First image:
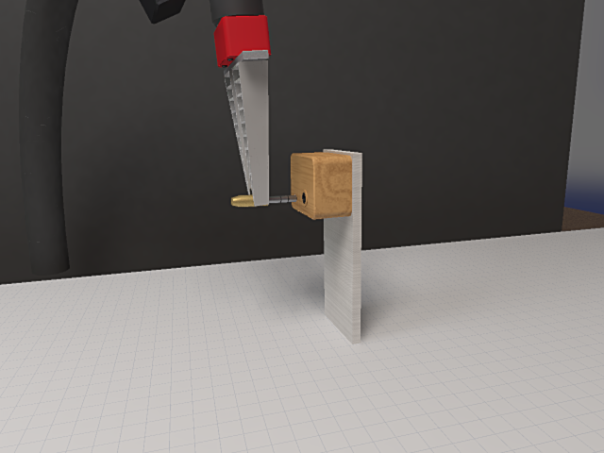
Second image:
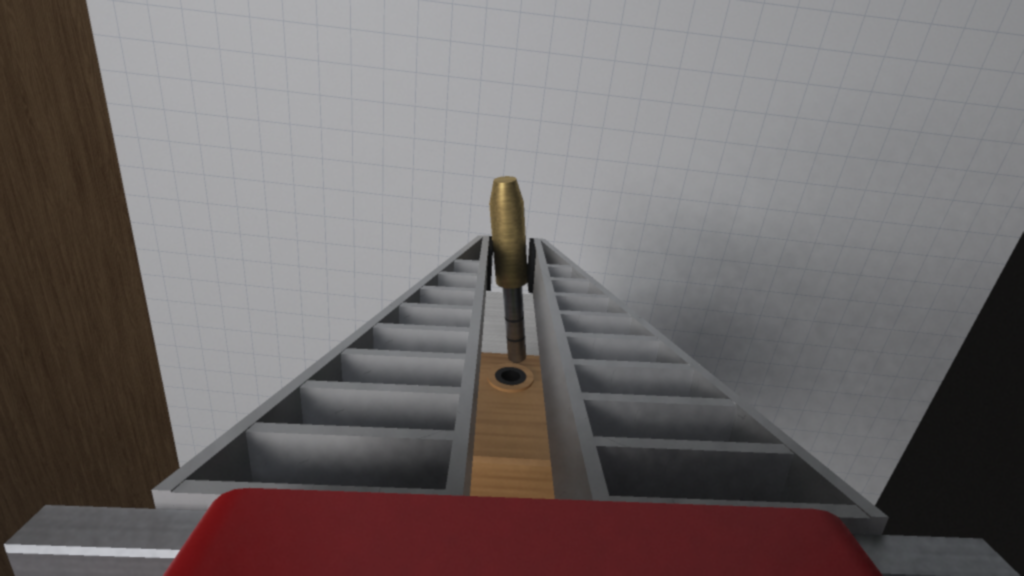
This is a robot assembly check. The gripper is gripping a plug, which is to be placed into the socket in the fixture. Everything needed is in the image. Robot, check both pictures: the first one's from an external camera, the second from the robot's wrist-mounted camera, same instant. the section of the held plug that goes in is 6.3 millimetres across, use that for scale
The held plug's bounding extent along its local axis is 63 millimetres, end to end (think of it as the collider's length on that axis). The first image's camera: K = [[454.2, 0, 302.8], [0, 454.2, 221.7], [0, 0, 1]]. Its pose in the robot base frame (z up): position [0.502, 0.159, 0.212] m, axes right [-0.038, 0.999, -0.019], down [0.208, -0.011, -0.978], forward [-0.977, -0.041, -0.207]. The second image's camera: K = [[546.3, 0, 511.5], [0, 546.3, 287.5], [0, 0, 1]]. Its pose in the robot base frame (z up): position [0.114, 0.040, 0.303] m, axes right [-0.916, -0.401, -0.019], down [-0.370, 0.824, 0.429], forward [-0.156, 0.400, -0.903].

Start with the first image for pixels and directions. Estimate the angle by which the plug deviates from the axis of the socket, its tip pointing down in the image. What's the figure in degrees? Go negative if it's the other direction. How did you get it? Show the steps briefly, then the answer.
Tip at (296, 198)
50 mm back along its center line: (246, 200)
If it were straight, that would be at (244, 202)
The difference has a component of 1.0 px up in the image
At about 1.1 px/mm, that's 1.0 / 1.1 = 0.9 mm
Its back end leans asin(0.9 / 50) = 1° that way, so its tip points down in the image
Answer: 1
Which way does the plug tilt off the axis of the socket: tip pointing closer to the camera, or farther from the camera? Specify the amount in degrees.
7° farther
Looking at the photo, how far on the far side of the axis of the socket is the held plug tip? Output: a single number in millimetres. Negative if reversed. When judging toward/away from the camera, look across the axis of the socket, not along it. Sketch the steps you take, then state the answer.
The first image: tip at (296, 198), socket at (303, 198)
The second image: tip at (517, 359), socket at (510, 375)
Let g be the gap along the axis, d the offset away from the first image's camera, and s the offset downward in the first image
s ≈ -0.3 mm
In the first image it looks 7.2 mm out along the axis: 0.95 g + 0.31 d = 7.2
In the second image it looks 1.9 mm across the axis (right is positive): 0.98 d - 0.18 s = 1.9
Solving: g = 7.0 mm, d = 1.9 mm
Answer: 1.9
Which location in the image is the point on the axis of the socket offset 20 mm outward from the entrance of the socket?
(283, 199)
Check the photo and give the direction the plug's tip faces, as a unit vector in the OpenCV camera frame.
[0.91, -0.07, 0.42]
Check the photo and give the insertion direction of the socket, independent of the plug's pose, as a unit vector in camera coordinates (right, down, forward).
[0.95, -0.08, 0.30]
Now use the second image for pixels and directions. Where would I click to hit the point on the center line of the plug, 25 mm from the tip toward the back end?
(512, 295)
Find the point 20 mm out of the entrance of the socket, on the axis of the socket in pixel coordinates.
(514, 325)
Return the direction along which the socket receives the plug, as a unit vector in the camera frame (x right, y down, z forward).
[-0.06, 0.90, 0.43]
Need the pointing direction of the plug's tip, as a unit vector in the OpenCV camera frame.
[0.06, 0.89, 0.46]
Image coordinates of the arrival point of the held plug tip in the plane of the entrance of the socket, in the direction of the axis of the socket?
(516, 376)
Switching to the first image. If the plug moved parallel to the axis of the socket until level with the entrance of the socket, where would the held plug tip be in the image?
(303, 197)
